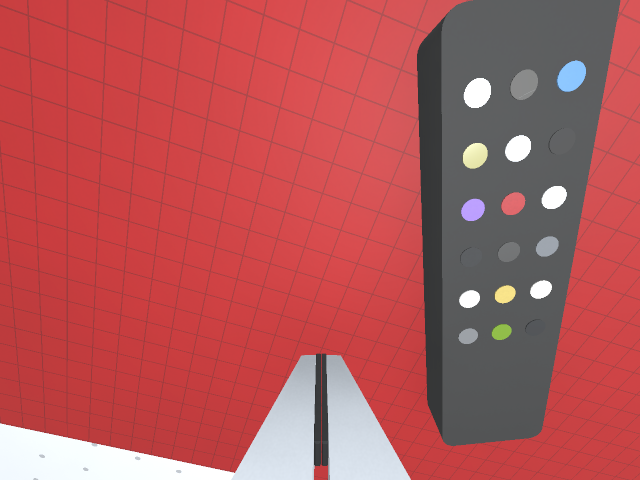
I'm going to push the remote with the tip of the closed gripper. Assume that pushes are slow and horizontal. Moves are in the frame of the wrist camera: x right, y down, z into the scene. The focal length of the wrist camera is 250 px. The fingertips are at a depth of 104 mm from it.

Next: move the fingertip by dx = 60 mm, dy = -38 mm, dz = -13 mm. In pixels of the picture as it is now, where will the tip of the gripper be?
(486, 277)

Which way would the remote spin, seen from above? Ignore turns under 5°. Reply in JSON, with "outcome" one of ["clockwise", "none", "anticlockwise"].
{"outcome": "none"}
